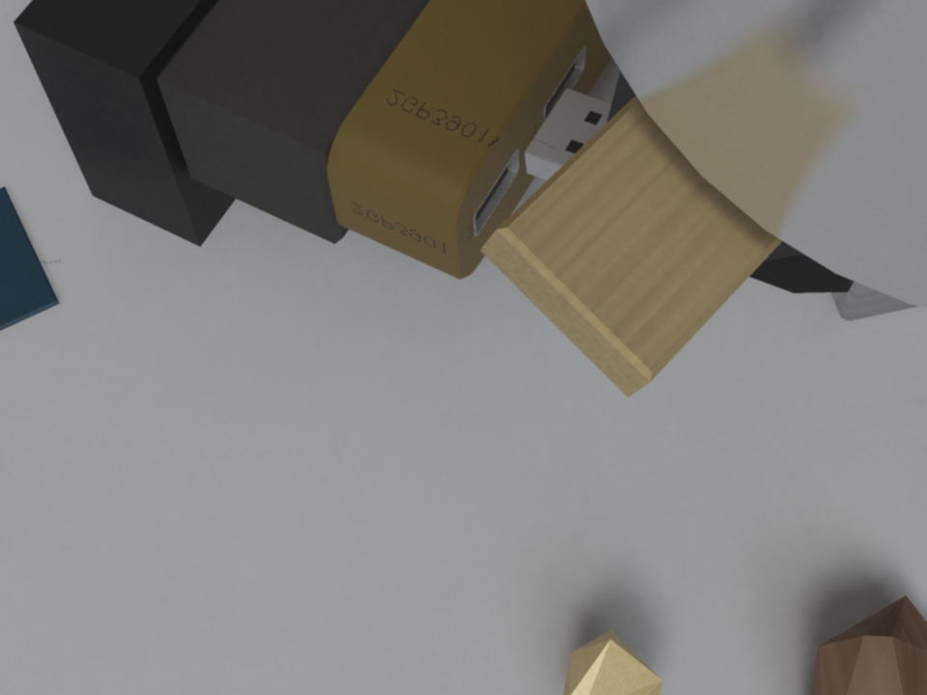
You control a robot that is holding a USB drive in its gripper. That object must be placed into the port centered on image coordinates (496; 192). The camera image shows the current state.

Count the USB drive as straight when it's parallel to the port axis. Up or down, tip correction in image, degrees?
Up 3°

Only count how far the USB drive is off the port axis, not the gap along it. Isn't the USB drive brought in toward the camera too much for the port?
Yes

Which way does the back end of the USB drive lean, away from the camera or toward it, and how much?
Toward the camera, 4 degrees.

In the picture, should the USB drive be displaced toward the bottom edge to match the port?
Yes

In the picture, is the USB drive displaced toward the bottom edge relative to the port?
No
